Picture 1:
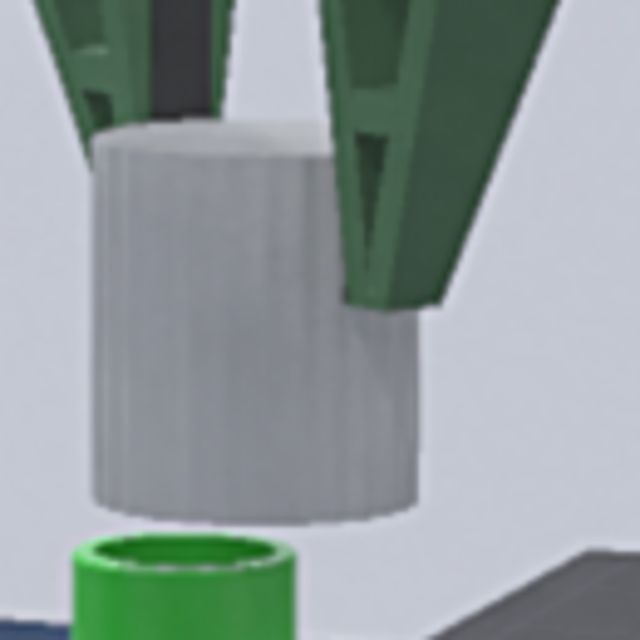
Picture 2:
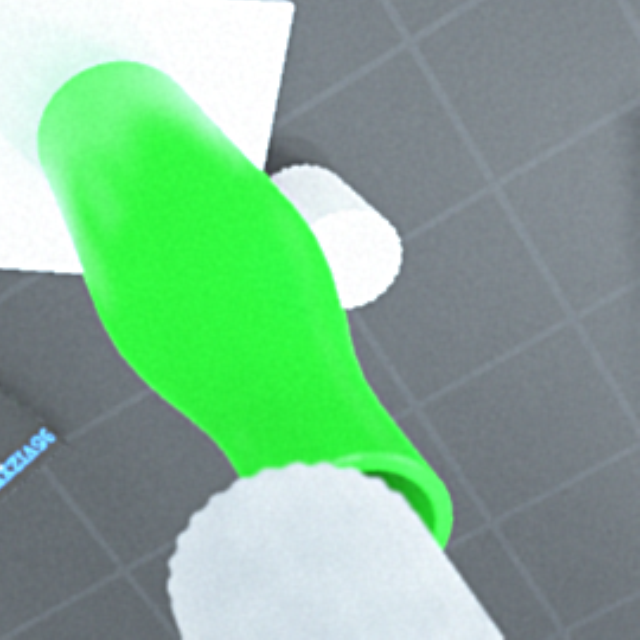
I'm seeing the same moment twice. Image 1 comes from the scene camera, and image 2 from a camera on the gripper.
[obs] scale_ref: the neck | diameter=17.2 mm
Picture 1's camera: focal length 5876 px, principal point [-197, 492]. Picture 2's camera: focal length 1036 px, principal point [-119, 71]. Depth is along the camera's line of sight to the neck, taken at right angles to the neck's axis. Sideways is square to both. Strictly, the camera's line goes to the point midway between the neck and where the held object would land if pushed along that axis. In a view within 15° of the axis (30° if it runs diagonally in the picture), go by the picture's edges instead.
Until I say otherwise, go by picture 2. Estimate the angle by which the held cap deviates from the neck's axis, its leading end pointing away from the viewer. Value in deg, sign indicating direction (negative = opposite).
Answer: 0
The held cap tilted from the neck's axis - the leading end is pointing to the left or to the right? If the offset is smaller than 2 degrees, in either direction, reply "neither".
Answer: neither
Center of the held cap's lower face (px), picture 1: [254, 498]
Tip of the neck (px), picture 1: [184, 550]
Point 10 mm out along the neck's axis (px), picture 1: [184, 419]
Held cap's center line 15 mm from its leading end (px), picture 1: [256, 297]
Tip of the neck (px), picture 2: [364, 529]
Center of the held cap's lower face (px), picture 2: [296, 572]
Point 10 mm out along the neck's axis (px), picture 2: [414, 608]
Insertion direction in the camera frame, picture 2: [0.00, -0.28, 0.96]
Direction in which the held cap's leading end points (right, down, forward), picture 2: [0.00, -0.29, 0.96]
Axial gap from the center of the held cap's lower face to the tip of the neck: 5.2 mm
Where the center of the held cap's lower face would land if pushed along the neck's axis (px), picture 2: [276, 533]
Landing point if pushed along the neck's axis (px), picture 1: [254, 567]
